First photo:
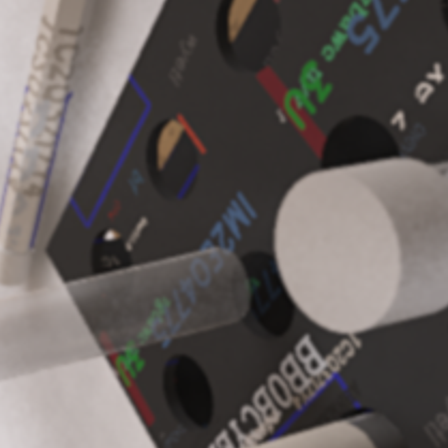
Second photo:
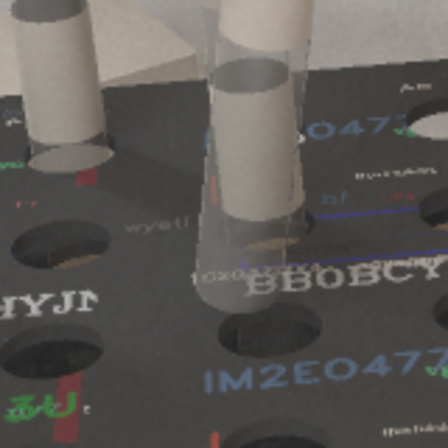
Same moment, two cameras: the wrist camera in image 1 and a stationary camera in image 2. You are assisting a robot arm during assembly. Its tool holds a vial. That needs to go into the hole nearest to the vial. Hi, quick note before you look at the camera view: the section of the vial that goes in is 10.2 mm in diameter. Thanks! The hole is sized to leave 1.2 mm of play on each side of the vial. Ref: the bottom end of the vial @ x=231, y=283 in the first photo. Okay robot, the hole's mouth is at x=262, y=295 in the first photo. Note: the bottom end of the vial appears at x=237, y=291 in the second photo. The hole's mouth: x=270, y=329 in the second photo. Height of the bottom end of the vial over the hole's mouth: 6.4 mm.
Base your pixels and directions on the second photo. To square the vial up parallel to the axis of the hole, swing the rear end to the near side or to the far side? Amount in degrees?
Far side, 4.8°
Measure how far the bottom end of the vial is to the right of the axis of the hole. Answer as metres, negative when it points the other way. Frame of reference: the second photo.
-0.0033
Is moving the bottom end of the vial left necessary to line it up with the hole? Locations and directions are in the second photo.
No
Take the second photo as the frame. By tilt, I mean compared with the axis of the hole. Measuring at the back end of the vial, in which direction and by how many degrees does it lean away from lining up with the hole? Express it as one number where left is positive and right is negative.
-10.3°
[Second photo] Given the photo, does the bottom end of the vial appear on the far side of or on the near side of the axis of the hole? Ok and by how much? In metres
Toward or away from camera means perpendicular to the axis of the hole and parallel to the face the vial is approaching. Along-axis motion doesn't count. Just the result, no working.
Near side, 0.0009 m
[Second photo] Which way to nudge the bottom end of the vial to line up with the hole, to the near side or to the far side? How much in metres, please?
Far side, 0.0009 m
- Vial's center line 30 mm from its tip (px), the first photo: x=20, y=335
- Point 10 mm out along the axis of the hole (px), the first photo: x=203, y=308
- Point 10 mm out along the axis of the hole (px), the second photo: x=262, y=257
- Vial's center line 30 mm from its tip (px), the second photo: x=260, y=71
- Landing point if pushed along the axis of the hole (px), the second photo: x=242, y=337
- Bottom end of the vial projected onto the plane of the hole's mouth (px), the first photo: x=269, y=275
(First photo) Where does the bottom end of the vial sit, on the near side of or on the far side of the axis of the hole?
Near side
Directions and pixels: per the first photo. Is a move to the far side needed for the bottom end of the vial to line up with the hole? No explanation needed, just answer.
Yes
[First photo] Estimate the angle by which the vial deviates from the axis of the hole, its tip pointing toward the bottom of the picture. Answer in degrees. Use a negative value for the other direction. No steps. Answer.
-1.3
